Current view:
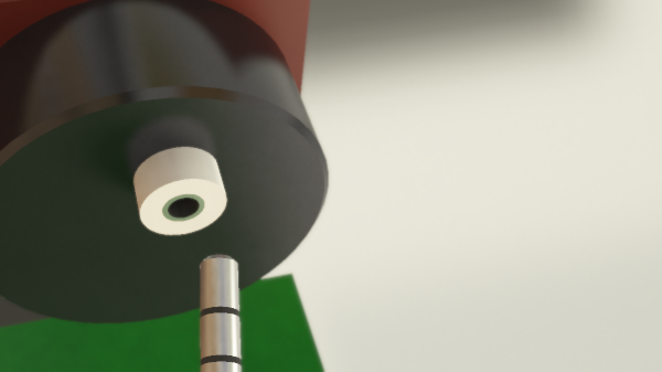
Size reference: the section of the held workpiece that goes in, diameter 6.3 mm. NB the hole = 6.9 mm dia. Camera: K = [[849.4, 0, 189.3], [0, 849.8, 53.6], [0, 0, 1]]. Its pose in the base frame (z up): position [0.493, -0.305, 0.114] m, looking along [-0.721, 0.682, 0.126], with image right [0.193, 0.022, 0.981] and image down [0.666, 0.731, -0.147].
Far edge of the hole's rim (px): x=186, y=217
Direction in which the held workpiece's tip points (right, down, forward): [0.00, -0.83, 0.56]

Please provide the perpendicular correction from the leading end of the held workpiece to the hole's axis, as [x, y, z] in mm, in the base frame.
[0.0, 24.7, -1.0]
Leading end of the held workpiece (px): x=218, y=259

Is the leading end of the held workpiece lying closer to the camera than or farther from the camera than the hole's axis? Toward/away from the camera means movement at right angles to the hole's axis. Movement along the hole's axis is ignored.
Closer

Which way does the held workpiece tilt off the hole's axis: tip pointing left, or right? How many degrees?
Right, 12.7°

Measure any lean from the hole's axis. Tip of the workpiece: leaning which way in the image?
Right
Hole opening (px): x=183, y=207
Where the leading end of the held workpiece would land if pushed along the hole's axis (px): x=185, y=129

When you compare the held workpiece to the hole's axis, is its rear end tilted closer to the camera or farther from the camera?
Farther

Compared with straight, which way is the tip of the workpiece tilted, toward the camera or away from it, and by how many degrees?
Toward the camera, 11.6°

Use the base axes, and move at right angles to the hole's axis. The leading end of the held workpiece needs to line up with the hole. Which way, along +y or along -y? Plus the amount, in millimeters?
+y, 24.7 mm
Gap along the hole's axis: 30.0 mm
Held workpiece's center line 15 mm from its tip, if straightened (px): x=239, y=340
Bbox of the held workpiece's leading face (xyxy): [205, 254, 231, 263]
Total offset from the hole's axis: 24.7 mm
